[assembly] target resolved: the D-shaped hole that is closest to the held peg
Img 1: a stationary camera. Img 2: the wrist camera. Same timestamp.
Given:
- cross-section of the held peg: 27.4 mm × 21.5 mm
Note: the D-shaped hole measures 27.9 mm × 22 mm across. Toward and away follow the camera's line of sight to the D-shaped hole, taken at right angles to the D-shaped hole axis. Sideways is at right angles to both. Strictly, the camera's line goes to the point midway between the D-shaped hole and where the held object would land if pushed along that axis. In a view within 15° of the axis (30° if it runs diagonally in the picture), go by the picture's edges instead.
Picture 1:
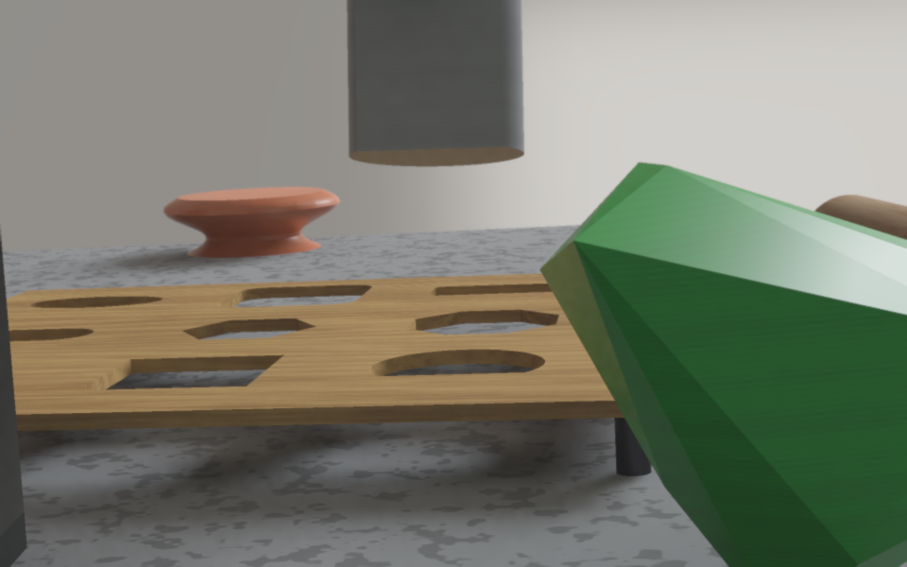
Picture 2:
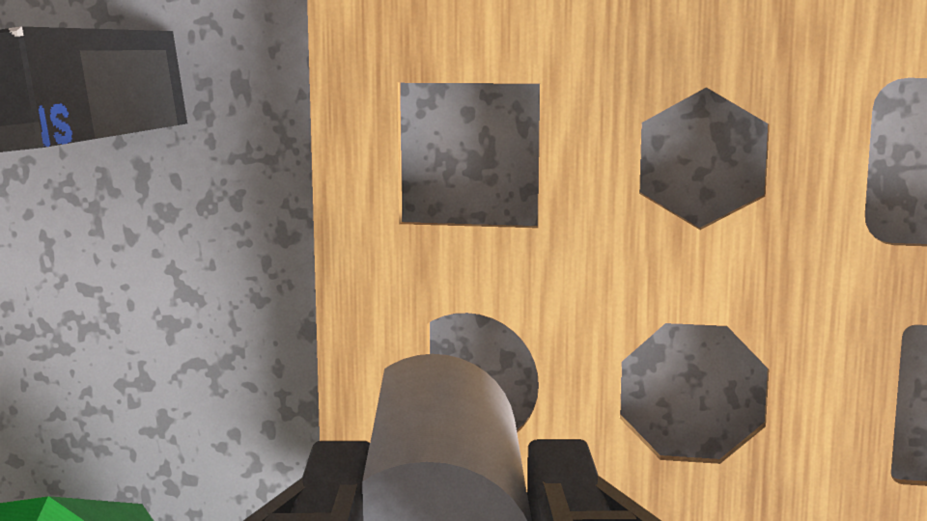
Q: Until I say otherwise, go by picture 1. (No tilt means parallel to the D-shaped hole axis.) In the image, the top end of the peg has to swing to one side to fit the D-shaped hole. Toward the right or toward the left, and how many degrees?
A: Toward the left, 2°
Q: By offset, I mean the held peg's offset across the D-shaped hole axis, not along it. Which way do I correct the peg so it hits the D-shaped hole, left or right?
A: right
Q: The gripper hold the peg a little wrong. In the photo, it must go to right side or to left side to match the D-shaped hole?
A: Right side
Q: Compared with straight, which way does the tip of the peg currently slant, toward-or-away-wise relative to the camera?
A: Toward the camera
